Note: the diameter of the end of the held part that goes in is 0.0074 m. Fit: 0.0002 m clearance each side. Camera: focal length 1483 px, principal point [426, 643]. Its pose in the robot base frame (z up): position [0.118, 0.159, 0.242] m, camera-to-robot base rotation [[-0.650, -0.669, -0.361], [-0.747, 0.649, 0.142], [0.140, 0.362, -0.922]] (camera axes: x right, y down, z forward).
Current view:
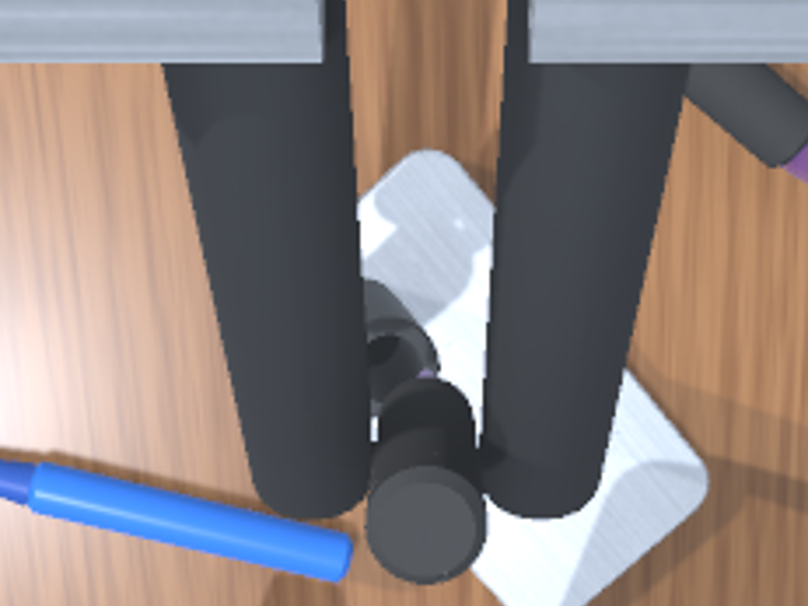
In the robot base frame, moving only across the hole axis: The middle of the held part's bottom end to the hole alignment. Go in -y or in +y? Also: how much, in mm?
+y, 2.8 mm

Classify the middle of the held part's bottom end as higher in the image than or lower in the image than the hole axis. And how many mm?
Higher, 0.1 mm

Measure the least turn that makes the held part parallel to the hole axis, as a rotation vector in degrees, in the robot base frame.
[6, -5, 0]

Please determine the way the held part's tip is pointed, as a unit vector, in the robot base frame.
[-0.09, -0.11, -0.99]

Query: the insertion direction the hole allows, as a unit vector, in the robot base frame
[0.00, 0.00, -1.00]

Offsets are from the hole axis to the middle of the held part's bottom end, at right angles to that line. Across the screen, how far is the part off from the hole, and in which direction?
3.6 mm to the right

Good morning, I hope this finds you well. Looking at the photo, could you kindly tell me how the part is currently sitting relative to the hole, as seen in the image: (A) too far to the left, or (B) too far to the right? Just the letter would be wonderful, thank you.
B

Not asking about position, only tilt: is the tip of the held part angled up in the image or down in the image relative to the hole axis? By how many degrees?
0 degrees

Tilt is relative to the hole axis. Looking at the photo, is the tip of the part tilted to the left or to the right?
To the right.

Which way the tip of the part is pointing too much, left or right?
It points too much to the right.

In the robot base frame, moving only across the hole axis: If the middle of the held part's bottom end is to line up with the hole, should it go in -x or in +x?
+x

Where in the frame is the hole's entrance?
[389, 369]

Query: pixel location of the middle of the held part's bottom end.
[426, 376]

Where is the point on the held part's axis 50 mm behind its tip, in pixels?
[426, 502]

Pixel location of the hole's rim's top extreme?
[388, 335]

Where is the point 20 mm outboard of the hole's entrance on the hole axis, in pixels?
[412, 407]

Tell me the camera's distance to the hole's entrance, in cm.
17.1 cm

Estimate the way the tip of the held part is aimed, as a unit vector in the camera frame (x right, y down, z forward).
[0.00, -0.37, 0.93]

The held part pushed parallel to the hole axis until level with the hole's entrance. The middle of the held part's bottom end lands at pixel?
[420, 367]

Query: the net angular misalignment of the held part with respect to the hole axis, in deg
8 degrees
